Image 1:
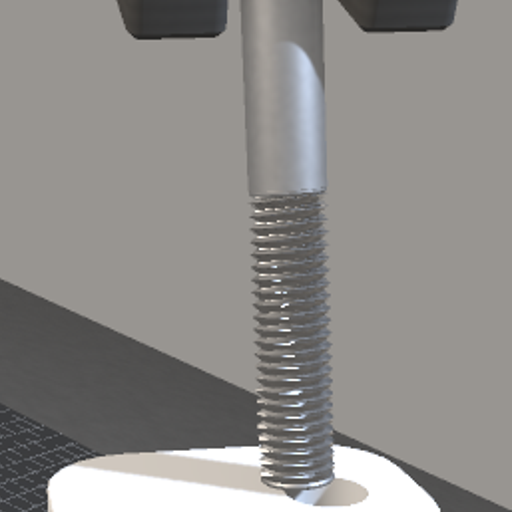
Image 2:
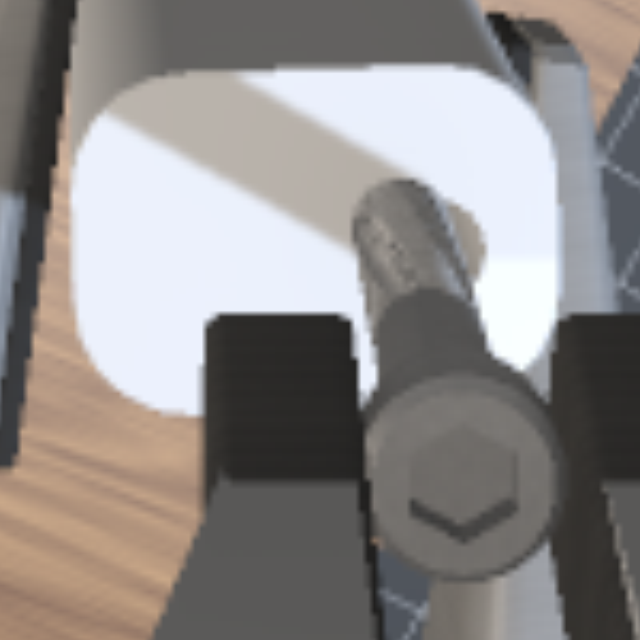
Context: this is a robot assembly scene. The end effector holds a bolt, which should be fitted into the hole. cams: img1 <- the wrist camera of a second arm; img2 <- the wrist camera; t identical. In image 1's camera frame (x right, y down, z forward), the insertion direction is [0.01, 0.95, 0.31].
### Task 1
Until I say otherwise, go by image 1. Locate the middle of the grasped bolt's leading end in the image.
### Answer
(297, 479)
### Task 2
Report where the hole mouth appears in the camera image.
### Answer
(326, 491)
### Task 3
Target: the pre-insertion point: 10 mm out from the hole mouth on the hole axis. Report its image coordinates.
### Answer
(331, 367)
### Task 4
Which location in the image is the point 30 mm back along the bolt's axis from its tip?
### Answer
(284, 87)
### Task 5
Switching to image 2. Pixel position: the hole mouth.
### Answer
(431, 251)
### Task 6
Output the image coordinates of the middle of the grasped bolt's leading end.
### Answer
(401, 225)
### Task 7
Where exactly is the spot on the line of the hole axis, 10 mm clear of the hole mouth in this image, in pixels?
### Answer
(453, 314)
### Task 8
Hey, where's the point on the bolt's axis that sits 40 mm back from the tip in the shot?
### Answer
(458, 464)
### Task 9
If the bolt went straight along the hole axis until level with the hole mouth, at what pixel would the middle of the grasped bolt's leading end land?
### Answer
(400, 223)
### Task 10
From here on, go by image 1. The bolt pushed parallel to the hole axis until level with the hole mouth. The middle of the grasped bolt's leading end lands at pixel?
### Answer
(297, 484)
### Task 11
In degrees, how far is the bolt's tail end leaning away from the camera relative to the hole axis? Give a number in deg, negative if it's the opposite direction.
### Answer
3
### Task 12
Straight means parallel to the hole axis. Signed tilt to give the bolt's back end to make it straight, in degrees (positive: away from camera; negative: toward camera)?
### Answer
-3°
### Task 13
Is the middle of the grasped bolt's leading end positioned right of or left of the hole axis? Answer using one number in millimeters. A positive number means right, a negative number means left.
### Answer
-2
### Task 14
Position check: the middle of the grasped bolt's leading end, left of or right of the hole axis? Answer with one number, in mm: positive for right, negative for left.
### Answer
-2
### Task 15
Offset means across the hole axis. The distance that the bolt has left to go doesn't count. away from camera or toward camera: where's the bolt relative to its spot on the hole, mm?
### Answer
away from camera, 1 mm
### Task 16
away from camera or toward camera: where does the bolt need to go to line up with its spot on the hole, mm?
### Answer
toward camera, 1 mm
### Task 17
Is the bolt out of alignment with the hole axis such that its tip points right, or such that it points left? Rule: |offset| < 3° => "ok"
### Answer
right
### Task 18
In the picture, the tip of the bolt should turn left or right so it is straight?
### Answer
left
